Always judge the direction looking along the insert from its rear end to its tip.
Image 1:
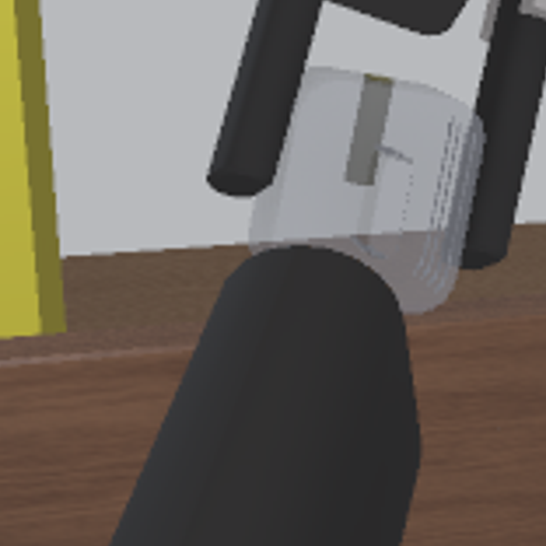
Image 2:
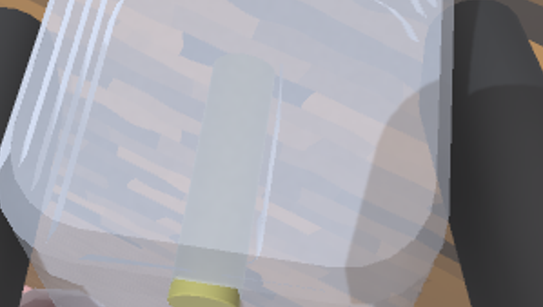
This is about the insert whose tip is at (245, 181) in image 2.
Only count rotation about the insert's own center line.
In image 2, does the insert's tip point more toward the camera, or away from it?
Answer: Away
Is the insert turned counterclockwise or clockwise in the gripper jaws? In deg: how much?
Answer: Clockwise, 10°
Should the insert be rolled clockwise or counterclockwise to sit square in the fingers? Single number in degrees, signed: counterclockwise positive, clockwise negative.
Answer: 10
